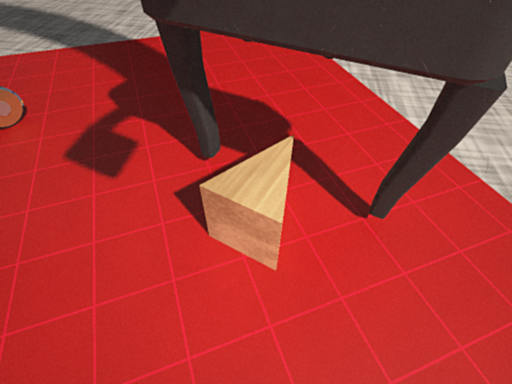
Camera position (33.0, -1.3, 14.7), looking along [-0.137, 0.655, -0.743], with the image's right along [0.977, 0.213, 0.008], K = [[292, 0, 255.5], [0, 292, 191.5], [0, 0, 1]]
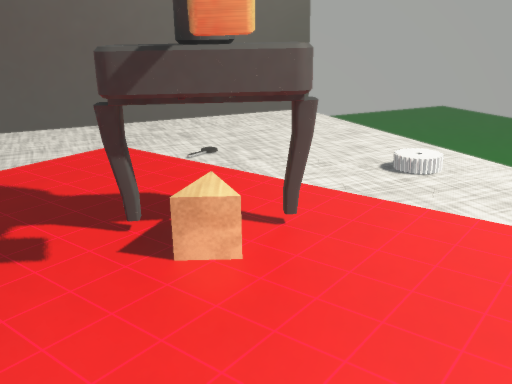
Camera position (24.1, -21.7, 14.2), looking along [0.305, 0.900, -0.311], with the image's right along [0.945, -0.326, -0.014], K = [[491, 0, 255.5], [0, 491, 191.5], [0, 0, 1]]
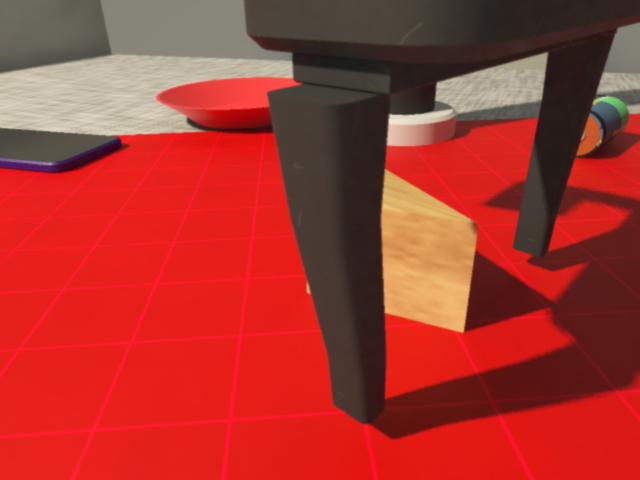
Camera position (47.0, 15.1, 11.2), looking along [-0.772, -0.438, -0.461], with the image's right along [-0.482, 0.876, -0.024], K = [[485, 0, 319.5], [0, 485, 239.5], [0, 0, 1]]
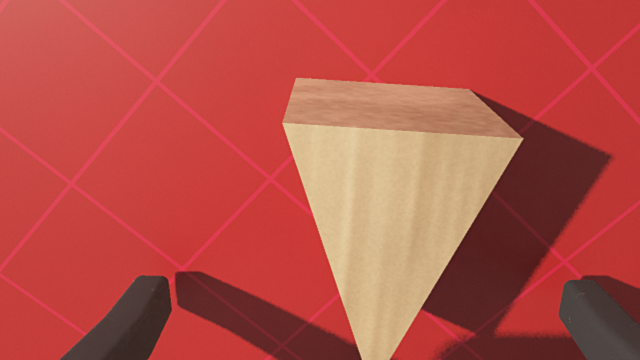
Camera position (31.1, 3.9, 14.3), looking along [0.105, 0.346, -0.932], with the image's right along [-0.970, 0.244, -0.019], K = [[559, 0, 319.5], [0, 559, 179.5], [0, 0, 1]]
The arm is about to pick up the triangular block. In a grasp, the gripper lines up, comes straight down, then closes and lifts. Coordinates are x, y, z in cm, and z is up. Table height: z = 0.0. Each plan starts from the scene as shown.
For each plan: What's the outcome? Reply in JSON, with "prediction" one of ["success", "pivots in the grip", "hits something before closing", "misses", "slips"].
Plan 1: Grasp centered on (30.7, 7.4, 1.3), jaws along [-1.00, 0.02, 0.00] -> {"prediction": "success"}
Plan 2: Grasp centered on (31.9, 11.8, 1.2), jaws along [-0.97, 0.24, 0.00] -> {"prediction": "success"}
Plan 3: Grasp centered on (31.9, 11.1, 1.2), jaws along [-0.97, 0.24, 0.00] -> {"prediction": "success"}
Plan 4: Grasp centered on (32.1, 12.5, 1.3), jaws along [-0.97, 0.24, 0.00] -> {"prediction": "success"}
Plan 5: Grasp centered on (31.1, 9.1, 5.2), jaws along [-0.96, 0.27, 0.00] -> {"prediction": "misses"}
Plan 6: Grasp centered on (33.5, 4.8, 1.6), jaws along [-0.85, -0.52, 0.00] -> {"prediction": "misses"}
